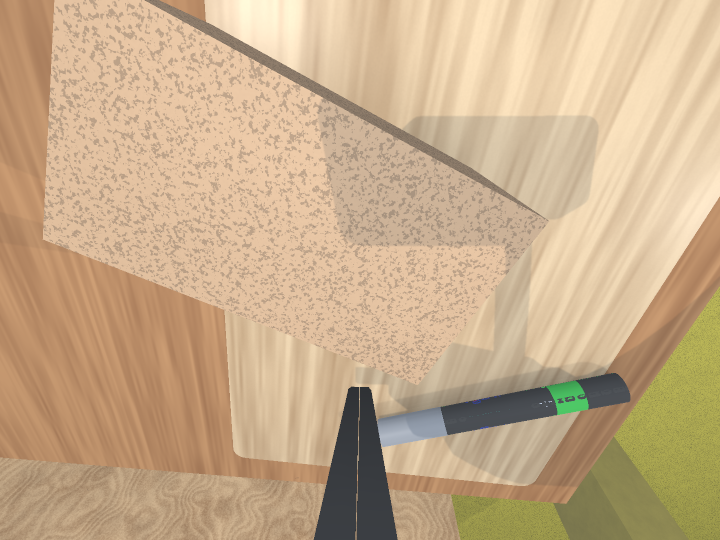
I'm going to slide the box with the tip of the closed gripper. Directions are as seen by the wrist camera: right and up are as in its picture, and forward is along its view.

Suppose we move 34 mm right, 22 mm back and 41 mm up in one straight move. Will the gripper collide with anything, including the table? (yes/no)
yes

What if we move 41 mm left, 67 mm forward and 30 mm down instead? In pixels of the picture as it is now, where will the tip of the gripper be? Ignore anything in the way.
(287, 400)

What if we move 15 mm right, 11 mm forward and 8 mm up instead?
(397, 359)
